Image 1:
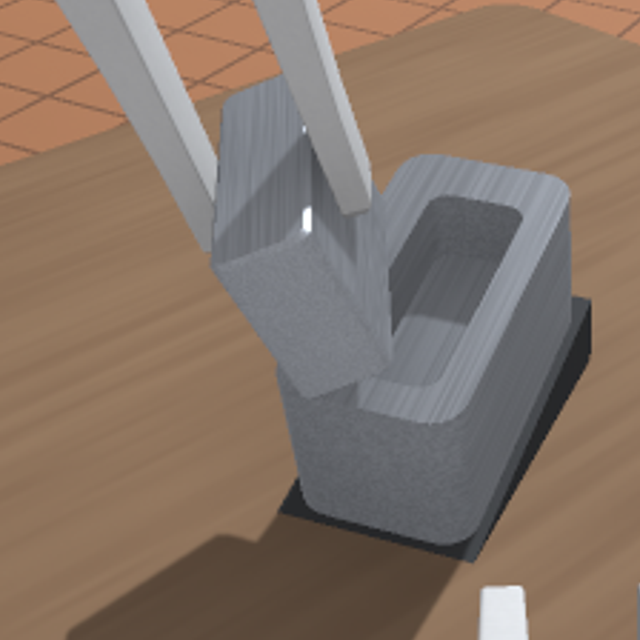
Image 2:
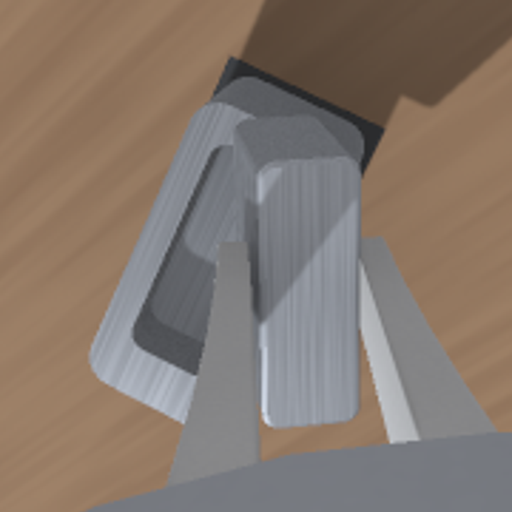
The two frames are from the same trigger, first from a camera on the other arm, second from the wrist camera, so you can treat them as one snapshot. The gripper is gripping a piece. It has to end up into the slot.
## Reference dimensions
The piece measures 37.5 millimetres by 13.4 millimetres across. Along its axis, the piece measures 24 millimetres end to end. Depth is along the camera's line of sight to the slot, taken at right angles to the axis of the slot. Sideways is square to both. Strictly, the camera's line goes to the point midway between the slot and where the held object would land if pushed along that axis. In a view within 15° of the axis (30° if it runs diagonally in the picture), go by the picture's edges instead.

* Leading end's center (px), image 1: (345, 294)
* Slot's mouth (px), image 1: (434, 285)
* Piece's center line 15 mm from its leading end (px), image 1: (295, 214)
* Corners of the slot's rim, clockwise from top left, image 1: (434, 191), (528, 209), (434, 391), (330, 368)
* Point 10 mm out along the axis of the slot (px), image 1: (428, 232)
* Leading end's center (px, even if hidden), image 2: (278, 234)
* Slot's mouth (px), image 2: (212, 263)
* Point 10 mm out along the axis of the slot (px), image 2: (198, 284)
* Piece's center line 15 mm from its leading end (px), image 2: (297, 271)
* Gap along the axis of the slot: 6.9 mm
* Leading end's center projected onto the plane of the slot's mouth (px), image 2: (285, 221)
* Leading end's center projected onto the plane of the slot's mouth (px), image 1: (351, 330)
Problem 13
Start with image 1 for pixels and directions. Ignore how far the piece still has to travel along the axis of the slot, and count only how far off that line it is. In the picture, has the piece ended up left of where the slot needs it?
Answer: Yes
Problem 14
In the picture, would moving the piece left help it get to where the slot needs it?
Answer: No
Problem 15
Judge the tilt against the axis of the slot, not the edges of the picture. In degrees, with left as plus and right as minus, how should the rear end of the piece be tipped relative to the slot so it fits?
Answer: -18.6°
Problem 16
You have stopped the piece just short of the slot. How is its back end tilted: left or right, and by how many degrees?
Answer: Left, 18.6°
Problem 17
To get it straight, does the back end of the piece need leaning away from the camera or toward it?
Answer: Toward the camera
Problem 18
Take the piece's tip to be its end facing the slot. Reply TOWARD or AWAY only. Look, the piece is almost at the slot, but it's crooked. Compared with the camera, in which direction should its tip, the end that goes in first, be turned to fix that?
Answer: AWAY
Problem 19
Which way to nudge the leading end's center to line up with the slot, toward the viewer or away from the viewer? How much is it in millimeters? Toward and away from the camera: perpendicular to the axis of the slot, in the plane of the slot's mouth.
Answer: Away, 7.1 mm
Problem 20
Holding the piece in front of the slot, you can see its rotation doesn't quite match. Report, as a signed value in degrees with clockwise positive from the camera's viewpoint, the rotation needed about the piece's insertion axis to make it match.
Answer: +25.2 degrees
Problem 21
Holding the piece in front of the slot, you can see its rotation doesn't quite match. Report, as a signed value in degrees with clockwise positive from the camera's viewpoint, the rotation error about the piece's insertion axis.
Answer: -25.2 degrees
